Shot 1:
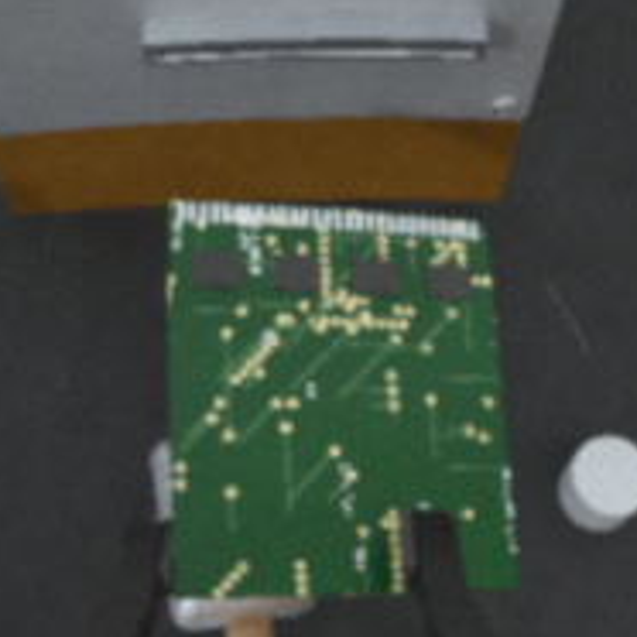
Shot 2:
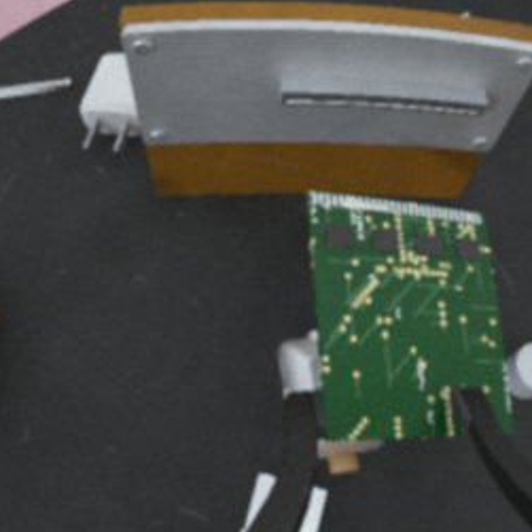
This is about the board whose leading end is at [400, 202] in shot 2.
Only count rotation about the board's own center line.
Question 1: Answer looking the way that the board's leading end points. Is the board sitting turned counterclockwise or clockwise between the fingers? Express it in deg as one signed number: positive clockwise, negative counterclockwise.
+15
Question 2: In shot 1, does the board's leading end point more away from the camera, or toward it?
Away
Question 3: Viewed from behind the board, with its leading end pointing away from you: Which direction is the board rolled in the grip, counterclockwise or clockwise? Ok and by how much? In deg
Clockwise, 15°
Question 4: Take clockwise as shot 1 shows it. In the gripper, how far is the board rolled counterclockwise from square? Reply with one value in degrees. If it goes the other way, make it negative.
-15
